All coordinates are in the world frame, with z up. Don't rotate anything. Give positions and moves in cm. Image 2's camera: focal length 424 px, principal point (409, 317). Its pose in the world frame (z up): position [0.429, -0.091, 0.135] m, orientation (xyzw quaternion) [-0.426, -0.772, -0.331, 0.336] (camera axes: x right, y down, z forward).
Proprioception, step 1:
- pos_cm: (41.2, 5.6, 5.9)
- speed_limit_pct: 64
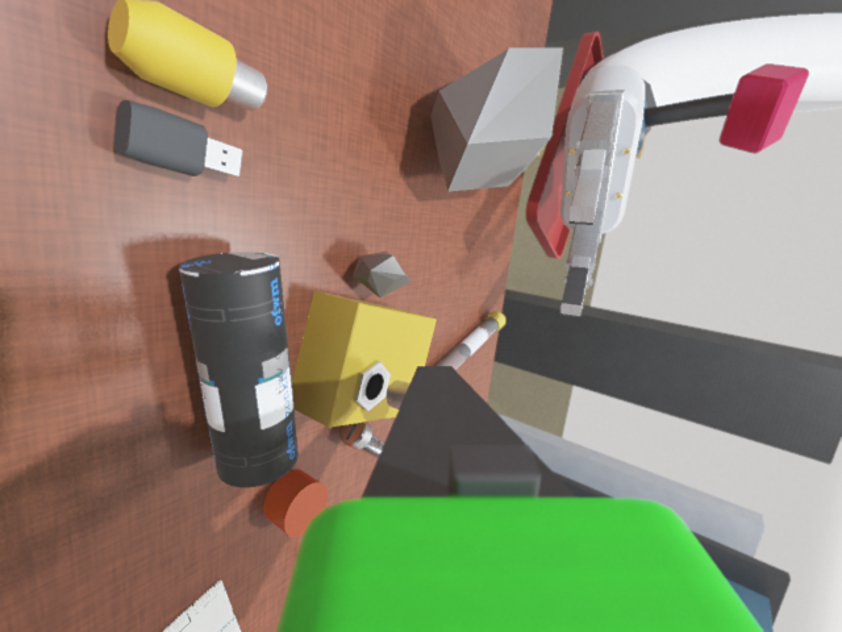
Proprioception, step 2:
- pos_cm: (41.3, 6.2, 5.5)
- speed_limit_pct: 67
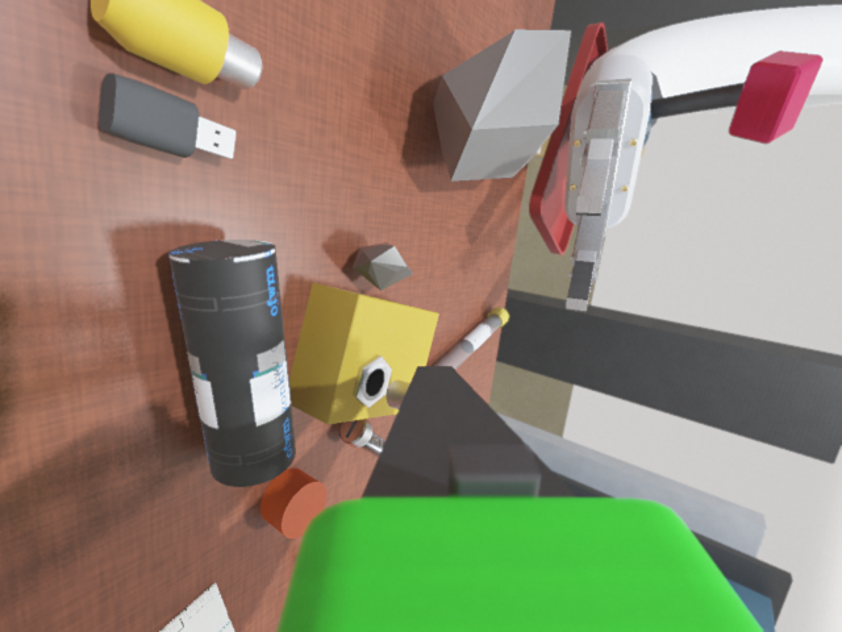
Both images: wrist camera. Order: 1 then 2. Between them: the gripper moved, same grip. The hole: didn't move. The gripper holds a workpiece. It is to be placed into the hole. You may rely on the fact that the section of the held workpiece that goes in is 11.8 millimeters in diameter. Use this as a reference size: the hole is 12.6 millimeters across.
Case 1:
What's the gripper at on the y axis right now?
6.2

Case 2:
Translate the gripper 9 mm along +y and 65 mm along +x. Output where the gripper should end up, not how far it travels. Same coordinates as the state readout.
(47.8, 7.1, 5.5)
